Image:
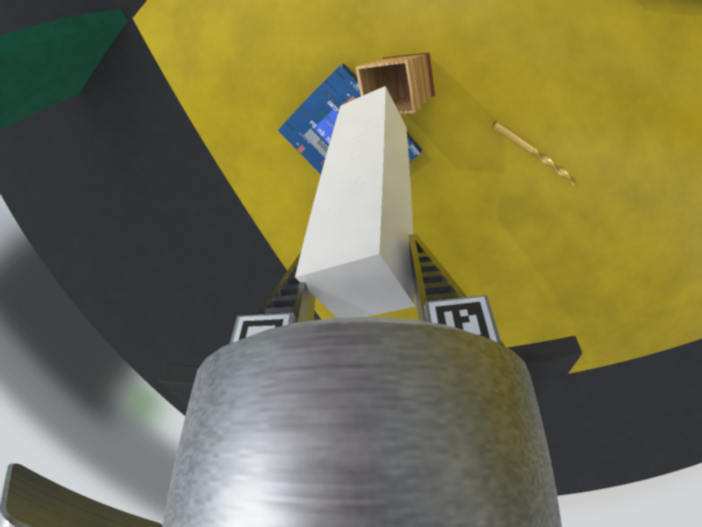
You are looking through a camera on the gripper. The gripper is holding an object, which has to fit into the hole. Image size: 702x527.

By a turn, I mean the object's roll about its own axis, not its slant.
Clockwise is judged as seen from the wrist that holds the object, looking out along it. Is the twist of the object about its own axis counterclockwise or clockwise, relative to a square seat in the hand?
counterclockwise
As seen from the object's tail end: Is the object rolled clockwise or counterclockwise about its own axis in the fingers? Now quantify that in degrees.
20° counterclockwise
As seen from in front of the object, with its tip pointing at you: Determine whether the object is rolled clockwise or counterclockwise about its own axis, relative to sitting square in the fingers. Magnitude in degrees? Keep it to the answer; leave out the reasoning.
20° clockwise
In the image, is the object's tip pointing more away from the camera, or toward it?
away
